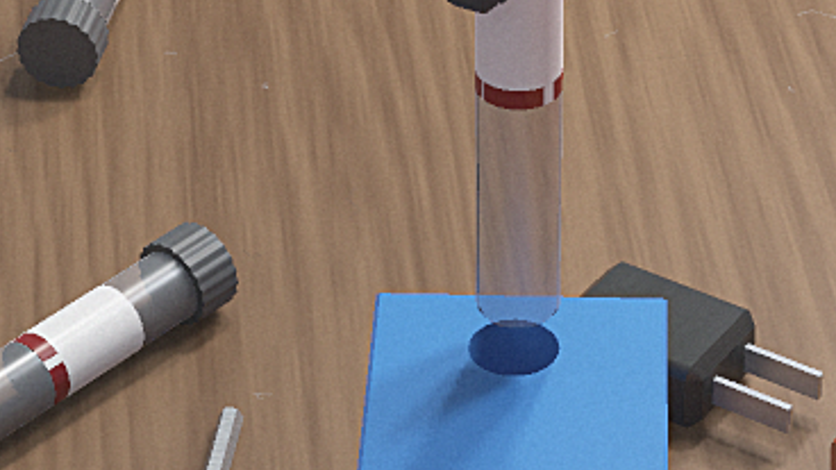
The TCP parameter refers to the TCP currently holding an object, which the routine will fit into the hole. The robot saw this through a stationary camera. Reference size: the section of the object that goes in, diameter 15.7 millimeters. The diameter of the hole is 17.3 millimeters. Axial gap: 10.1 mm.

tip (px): (518, 305)
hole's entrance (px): (513, 347)
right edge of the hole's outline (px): (559, 347)
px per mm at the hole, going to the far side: 3.3
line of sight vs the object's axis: 52°
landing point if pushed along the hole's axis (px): (518, 347)
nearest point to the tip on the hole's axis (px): (513, 305)
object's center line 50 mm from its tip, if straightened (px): (518, 83)

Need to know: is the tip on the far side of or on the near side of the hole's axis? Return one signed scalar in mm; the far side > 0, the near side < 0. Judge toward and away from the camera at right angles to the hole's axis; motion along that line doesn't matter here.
0
